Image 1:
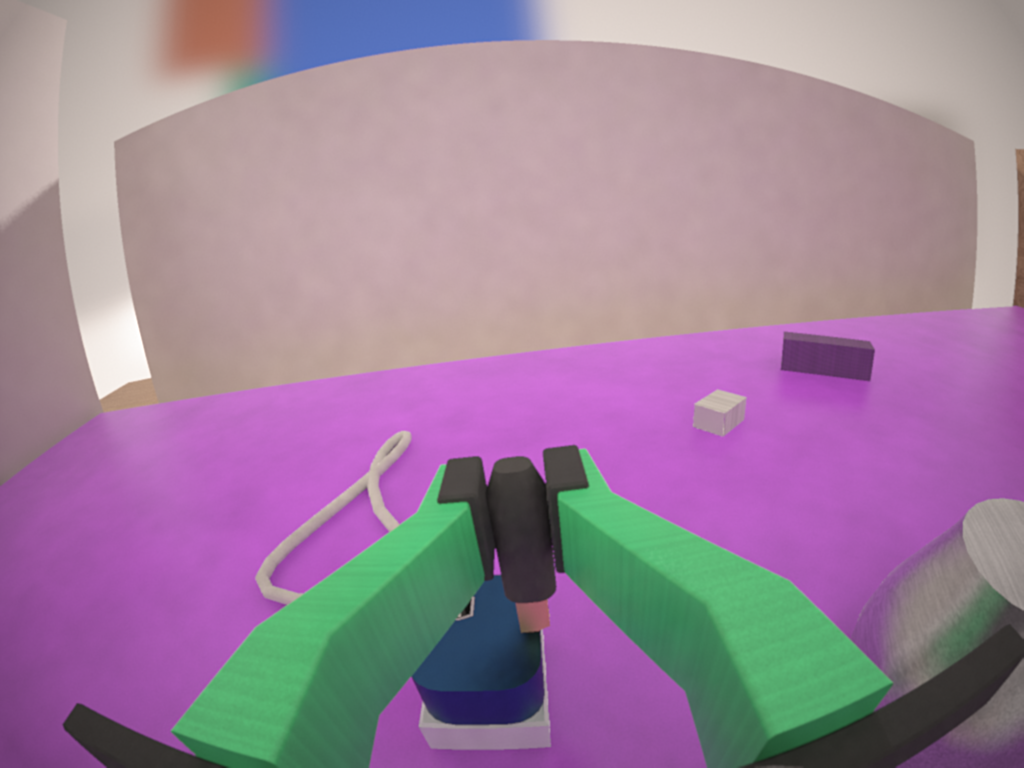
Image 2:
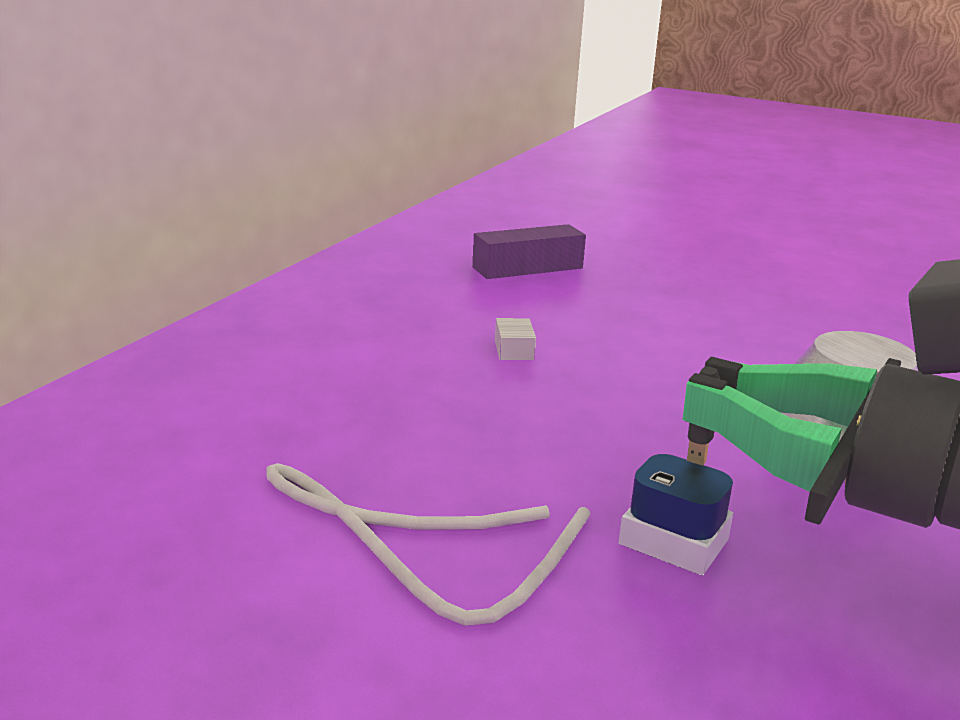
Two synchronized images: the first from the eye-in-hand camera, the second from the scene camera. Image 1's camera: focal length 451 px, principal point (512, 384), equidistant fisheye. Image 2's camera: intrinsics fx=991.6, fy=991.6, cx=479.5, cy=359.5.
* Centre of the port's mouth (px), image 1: (456, 606)
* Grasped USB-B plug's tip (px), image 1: (535, 620)
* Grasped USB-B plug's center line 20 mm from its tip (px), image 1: (526, 564)
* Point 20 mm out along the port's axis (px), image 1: (443, 554)
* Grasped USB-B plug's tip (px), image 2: (697, 460)
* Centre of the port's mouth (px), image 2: (663, 478)
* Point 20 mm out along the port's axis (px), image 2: (668, 439)
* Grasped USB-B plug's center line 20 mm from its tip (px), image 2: (702, 422)
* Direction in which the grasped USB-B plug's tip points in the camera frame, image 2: [-0.01, 0.90, 0.44]
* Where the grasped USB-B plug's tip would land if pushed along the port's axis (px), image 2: (697, 464)
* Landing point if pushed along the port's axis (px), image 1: (535, 625)
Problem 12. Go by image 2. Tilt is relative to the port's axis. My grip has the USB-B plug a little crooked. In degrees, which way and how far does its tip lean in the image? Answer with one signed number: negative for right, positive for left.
-2°
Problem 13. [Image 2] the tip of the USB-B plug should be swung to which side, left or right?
left
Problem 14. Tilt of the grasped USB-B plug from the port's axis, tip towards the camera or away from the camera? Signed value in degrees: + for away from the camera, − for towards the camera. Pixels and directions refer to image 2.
1
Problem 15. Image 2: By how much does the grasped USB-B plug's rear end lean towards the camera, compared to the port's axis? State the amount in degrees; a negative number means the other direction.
1
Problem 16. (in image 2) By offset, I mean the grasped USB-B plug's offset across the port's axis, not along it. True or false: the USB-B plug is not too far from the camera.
False
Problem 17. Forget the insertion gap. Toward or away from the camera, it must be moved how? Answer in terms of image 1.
Away from the camera
